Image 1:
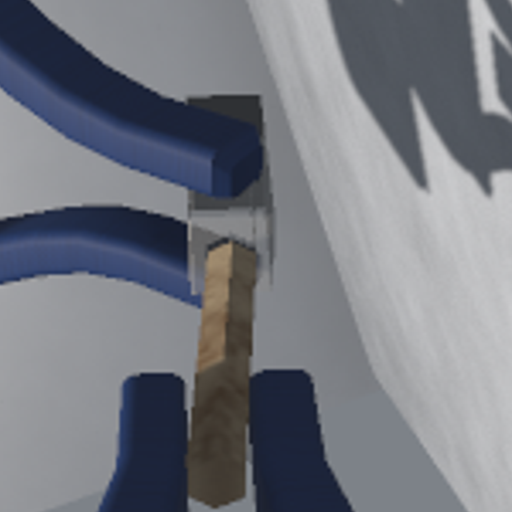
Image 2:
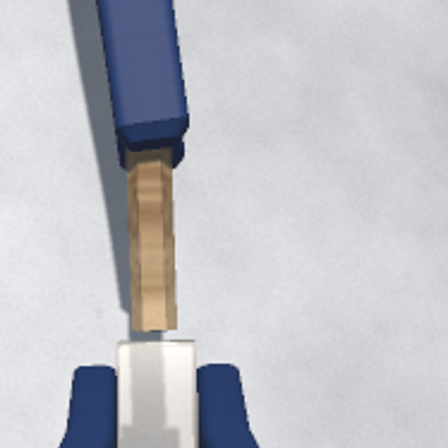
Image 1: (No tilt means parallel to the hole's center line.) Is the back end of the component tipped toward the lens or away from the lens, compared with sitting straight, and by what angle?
Toward the lens, 2°
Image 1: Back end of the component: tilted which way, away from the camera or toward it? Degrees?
Toward the camera, 2°
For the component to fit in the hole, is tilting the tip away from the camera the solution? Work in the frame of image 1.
No
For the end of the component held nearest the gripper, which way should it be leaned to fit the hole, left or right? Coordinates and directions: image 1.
right
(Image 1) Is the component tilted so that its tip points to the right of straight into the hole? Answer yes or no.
yes
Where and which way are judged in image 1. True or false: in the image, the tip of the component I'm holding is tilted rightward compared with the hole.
True
